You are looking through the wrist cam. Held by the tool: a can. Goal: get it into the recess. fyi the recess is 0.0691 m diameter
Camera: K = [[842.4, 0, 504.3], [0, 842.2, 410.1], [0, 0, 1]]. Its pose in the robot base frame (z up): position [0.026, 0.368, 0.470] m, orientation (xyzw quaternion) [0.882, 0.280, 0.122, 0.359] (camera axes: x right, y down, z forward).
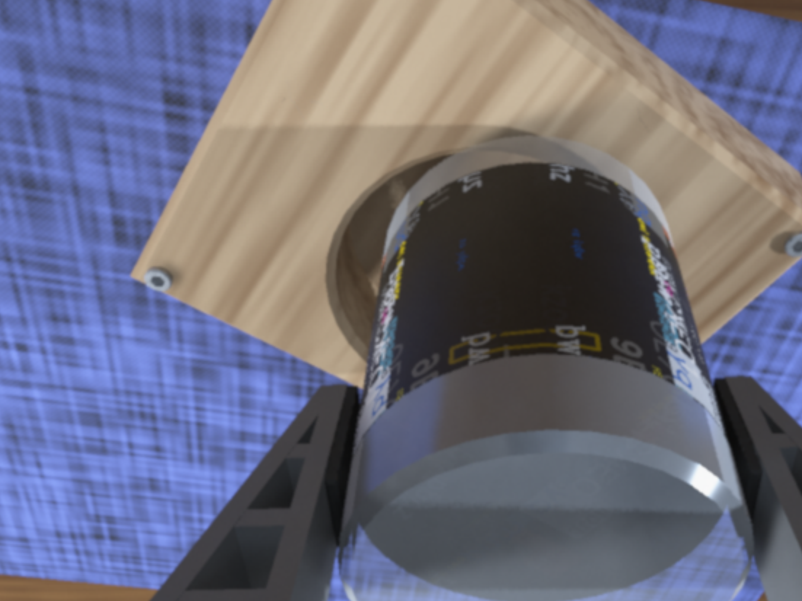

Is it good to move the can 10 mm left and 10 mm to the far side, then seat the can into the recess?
Yes. It's already straight, so go ahead.
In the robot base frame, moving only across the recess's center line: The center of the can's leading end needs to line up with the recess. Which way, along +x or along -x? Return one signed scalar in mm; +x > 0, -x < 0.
-2
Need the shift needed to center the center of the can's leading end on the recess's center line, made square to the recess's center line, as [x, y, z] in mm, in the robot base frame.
[-2.0, -13.6, 0.0]
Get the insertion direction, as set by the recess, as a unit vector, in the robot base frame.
[0.00, 0.00, -1.00]
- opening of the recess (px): (485, 293)
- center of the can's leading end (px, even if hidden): (527, 264)
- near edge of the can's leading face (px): (526, 140)
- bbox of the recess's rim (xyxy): [335, 155, 634, 400]
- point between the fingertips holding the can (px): (535, 412)
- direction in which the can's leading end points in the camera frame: [-0.01, -0.70, 0.71]
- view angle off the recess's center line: 37°
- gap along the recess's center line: 3 mm
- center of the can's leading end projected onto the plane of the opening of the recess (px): (526, 257)
